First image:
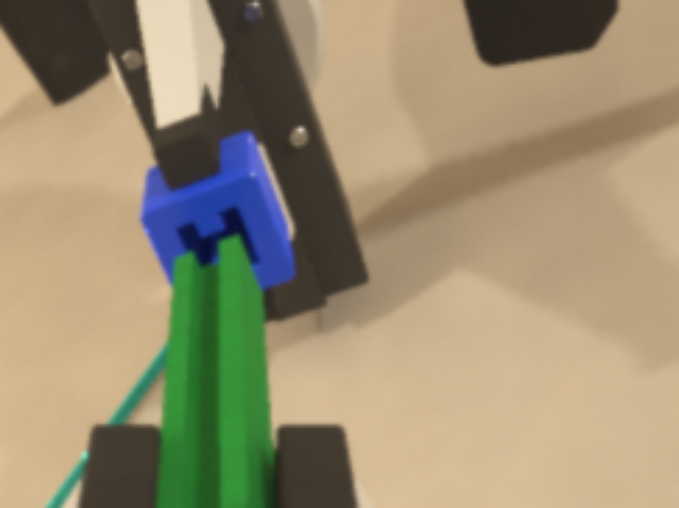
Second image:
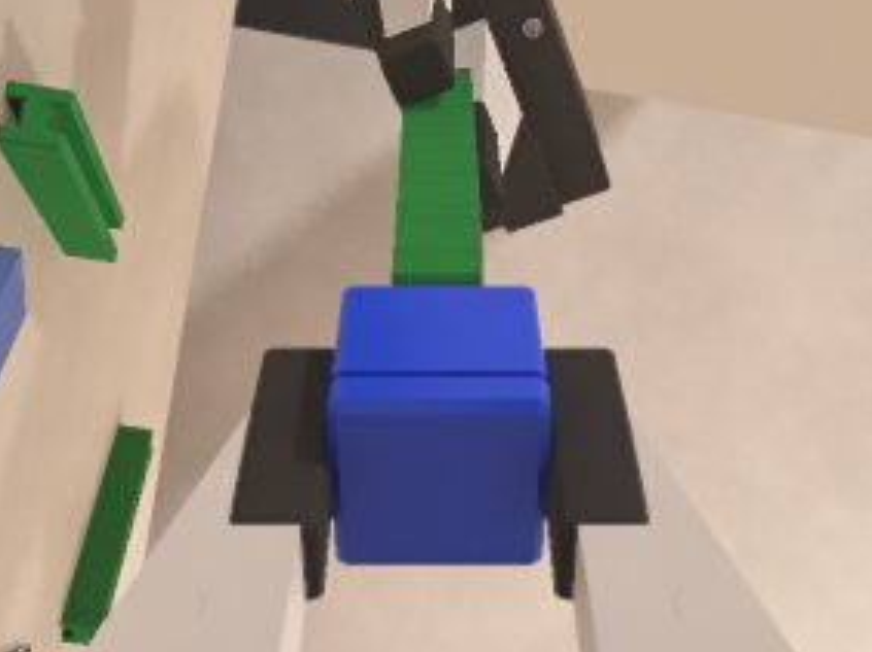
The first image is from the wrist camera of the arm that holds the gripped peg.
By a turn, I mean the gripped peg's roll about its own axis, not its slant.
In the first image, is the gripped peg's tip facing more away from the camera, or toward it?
away
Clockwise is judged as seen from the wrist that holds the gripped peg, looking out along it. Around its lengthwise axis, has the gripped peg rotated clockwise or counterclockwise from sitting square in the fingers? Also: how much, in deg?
counterclockwise, 22°
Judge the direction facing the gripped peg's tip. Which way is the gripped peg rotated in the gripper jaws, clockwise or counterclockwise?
clockwise
